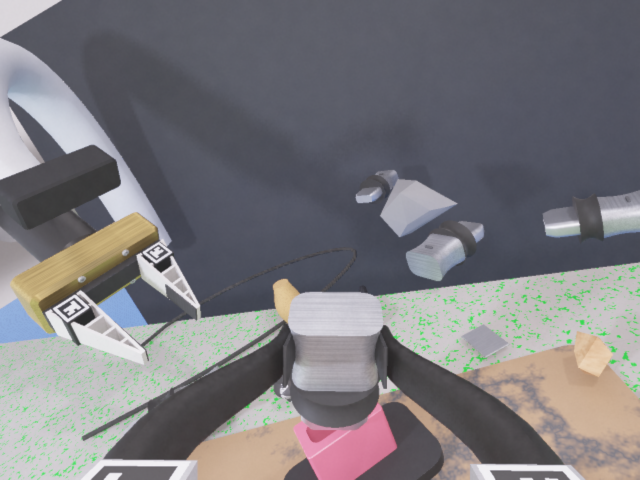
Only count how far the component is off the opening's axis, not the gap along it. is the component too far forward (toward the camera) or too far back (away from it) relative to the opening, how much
too far forward, 6.4 mm

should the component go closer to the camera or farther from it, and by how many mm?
farther from the camera, 6.4 mm

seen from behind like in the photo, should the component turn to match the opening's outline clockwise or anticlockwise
anticlockwise

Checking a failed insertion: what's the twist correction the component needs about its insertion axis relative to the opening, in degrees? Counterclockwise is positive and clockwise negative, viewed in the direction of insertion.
28°

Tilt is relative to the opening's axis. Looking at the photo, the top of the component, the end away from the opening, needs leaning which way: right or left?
left

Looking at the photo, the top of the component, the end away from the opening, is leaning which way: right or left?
right

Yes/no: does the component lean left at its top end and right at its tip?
no

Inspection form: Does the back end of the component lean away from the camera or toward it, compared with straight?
The back end leans 15° toward the camera.

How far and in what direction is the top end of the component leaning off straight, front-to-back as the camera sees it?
15° toward the camera
